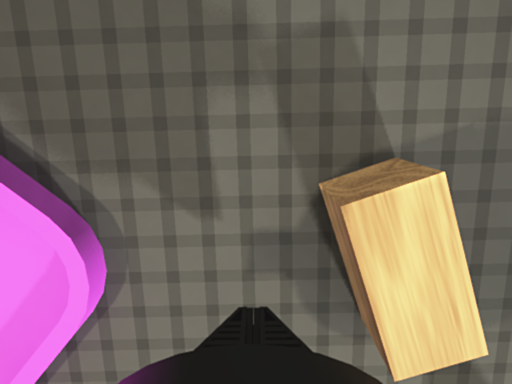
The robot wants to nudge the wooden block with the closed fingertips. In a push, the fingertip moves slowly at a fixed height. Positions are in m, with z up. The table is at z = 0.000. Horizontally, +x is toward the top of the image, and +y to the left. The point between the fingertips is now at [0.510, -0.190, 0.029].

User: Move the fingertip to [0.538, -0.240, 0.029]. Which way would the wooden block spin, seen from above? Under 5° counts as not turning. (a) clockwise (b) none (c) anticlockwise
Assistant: a

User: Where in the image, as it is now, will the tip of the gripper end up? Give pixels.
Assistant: [388, 249]

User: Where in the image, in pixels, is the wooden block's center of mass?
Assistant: [395, 260]

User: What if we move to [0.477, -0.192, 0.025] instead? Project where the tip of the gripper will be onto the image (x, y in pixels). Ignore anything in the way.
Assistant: [259, 383]
